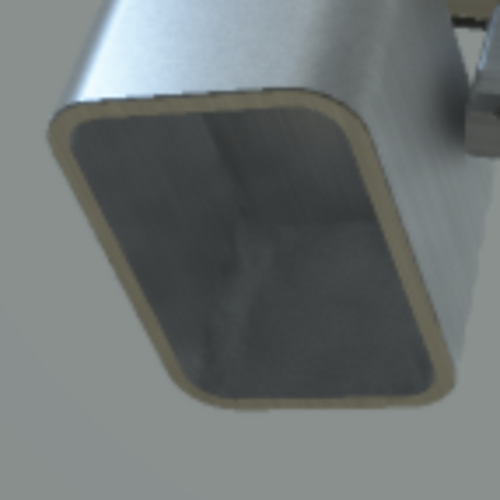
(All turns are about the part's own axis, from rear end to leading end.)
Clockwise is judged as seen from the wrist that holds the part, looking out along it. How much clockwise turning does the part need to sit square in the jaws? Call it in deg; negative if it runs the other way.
-13

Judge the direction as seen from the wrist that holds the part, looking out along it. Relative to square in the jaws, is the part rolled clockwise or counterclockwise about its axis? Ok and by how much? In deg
clockwise, 13 degrees

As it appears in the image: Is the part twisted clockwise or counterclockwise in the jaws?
counterclockwise
